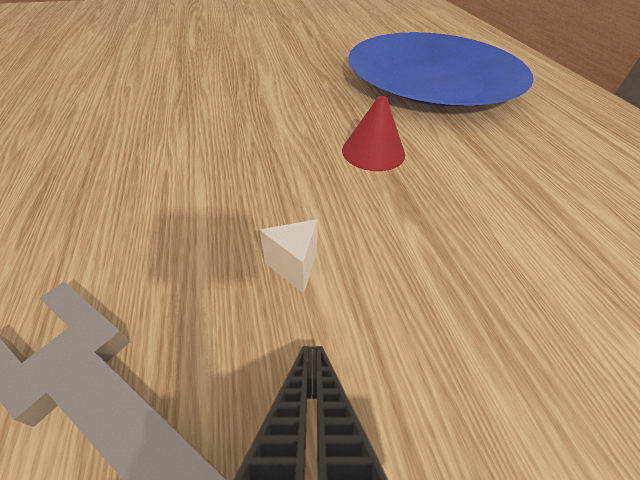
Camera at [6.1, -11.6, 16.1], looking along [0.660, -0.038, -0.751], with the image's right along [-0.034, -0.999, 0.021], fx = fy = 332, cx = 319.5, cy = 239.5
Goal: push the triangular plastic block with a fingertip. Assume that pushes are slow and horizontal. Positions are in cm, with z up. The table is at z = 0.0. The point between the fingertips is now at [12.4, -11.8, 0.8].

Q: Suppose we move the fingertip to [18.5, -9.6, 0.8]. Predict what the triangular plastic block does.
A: It slides, and turns clockwise by about 20° (seen from above).
